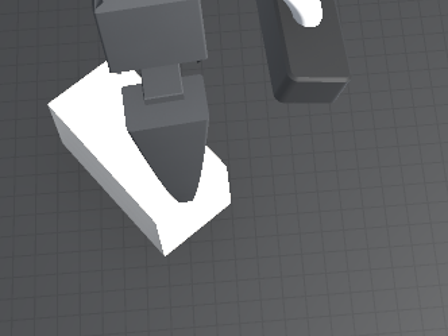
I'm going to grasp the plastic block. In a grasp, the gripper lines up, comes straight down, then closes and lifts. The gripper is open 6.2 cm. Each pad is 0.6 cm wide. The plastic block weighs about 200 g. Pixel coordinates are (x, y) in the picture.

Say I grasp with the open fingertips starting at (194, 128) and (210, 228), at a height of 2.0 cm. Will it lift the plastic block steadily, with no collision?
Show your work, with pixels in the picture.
Way in: clear.
The fingers overlap it by 2.9 cm from their tips.
They meet a corner or a slope.
That's too steep for friction to hold.
Answer: No.
